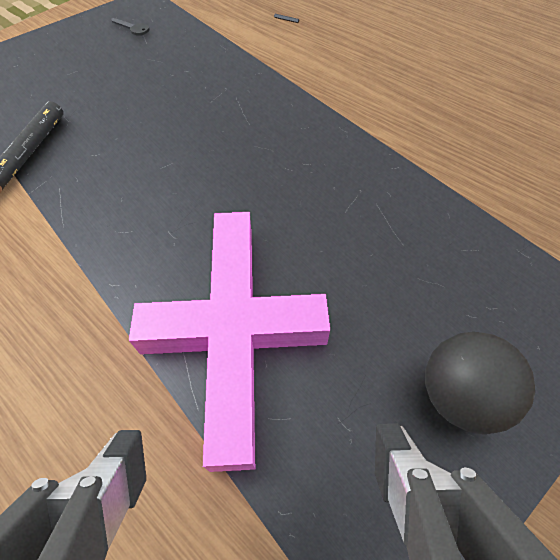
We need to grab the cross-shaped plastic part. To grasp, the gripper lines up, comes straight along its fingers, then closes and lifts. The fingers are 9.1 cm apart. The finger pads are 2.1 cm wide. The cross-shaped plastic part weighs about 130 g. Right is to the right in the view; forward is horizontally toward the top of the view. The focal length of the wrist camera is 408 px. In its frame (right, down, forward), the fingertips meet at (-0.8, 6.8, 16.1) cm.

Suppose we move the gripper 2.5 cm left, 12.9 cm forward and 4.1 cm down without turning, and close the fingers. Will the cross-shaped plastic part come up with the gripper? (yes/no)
no
